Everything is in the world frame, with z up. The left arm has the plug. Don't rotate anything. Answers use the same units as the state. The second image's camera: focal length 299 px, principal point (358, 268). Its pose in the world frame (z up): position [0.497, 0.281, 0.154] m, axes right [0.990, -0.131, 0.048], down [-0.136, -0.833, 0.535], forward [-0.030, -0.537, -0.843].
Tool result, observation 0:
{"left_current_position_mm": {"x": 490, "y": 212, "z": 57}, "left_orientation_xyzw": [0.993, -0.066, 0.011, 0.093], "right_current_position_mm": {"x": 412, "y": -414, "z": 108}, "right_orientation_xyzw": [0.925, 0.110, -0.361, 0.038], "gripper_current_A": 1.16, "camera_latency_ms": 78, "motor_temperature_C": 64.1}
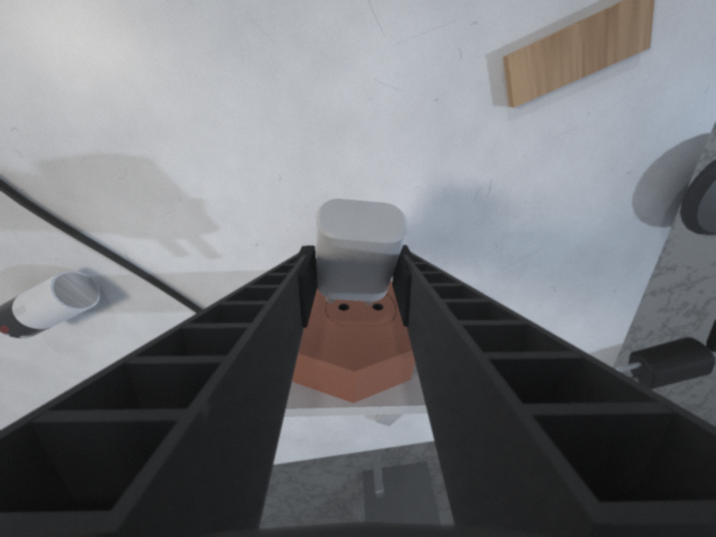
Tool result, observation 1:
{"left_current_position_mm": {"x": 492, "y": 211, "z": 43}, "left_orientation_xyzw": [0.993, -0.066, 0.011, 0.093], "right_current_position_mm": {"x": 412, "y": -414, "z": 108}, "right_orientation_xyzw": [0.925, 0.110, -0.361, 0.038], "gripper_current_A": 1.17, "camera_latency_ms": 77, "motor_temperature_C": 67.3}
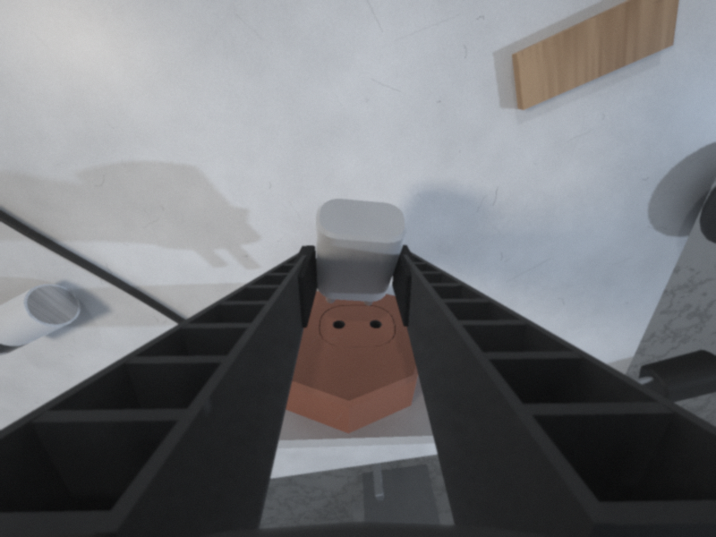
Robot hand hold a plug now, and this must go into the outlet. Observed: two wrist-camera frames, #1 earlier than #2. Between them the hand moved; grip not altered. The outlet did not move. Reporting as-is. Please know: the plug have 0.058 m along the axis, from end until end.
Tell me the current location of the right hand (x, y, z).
{"x": 412, "y": -414, "z": 108}
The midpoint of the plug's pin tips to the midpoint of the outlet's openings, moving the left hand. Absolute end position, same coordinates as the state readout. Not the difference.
{"x": 494, "y": 199, "z": 47}
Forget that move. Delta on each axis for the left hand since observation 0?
{"x": 2, "y": -1, "z": -14}
